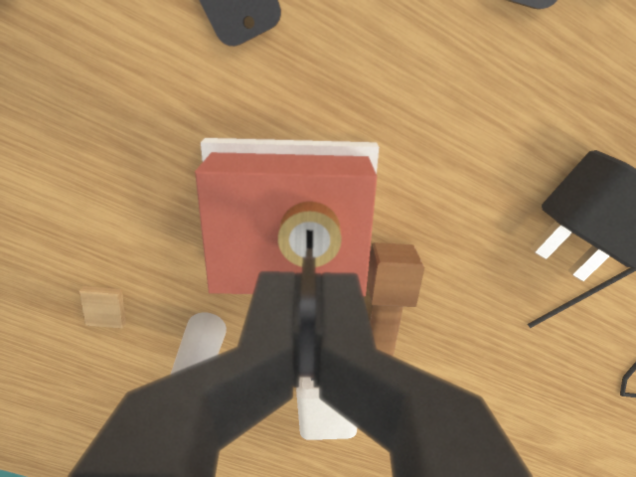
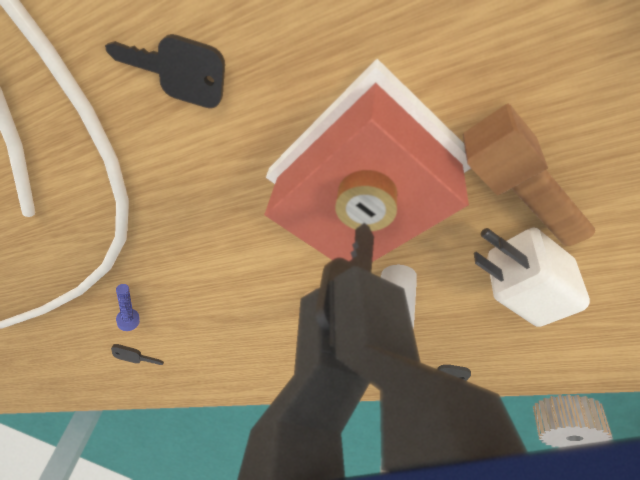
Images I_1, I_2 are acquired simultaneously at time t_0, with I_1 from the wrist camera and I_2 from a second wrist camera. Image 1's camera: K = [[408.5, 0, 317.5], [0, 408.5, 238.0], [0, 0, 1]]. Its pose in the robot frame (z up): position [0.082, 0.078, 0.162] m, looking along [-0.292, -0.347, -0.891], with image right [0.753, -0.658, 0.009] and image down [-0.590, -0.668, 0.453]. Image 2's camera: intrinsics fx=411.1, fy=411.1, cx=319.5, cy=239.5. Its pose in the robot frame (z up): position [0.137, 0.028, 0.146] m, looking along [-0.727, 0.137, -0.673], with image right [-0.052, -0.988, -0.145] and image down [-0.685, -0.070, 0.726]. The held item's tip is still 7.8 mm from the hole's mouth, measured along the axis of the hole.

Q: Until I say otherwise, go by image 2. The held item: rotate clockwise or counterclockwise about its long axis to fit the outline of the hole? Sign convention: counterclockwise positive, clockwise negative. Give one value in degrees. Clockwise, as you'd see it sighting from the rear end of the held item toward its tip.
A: 0
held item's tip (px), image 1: [309, 251]
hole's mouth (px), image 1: [309, 240]
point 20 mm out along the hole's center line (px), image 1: [309, 271]
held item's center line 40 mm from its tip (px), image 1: [307, 335]
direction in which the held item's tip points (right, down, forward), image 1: [-0.01, -0.45, 0.89]
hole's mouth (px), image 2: [365, 209]
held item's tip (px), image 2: [364, 225]
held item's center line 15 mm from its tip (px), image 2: [360, 259]
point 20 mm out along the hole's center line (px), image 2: [361, 252]
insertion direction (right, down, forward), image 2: [0.14, -0.73, 0.67]
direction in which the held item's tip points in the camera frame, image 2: [0.15, -0.73, 0.67]
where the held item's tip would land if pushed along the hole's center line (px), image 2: [365, 210]
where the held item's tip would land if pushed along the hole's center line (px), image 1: [309, 240]
